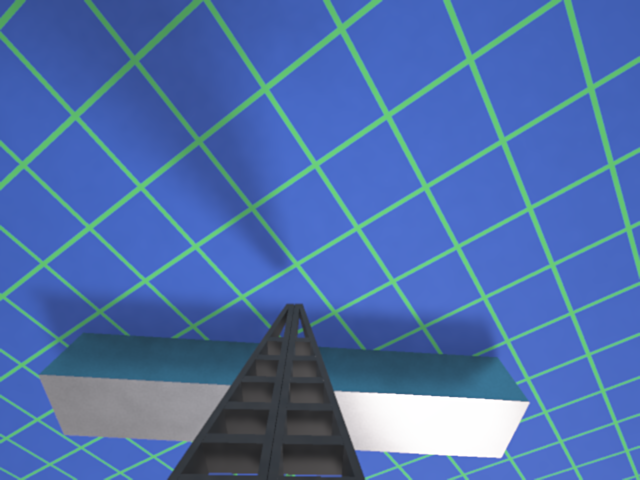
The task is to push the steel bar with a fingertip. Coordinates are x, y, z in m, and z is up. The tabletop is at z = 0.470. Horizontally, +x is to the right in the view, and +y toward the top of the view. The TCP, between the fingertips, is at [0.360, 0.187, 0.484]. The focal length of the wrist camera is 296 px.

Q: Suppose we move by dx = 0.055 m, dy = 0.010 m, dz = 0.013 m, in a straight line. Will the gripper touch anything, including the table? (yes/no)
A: no

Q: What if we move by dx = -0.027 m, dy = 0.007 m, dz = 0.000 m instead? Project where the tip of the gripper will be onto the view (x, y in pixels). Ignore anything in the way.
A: [230, 294]

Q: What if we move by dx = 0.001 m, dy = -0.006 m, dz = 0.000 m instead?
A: [298, 318]

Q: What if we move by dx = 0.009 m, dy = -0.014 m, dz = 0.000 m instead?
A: [315, 334]
